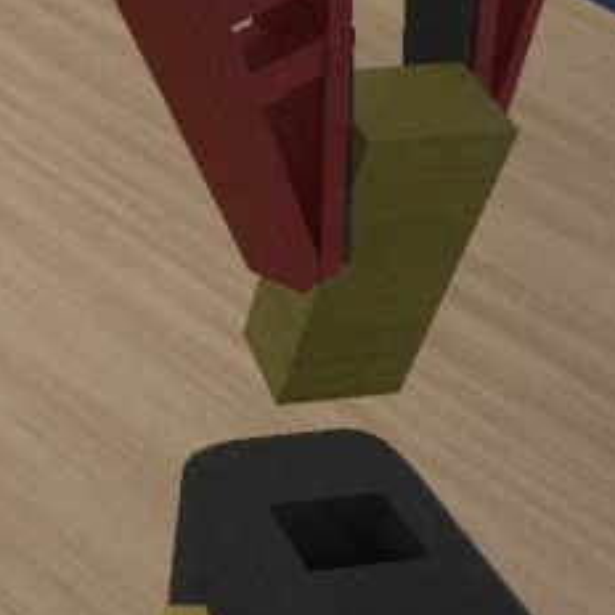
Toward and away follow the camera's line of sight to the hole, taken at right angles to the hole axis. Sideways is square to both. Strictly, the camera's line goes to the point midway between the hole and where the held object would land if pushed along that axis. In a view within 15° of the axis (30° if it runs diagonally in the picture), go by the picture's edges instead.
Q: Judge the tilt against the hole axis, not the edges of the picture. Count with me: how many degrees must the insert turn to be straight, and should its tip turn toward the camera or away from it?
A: 13 degrees, toward the camera.
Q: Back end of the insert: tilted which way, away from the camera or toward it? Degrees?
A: Toward the camera, 13°
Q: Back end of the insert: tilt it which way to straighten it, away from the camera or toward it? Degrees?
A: Away from the camera, 13°
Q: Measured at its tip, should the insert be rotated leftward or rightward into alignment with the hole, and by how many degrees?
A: Rightward, 7°
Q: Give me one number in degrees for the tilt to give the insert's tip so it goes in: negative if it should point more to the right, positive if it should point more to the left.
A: -7°
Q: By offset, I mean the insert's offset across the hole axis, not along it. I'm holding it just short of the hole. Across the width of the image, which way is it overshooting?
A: To the left.
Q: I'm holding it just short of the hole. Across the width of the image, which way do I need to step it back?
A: To the right.
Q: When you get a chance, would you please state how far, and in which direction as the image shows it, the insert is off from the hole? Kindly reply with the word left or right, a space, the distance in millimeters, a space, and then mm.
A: left 4.5 mm
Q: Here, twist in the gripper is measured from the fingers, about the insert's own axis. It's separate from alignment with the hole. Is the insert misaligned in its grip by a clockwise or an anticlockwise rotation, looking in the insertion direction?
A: Clockwise
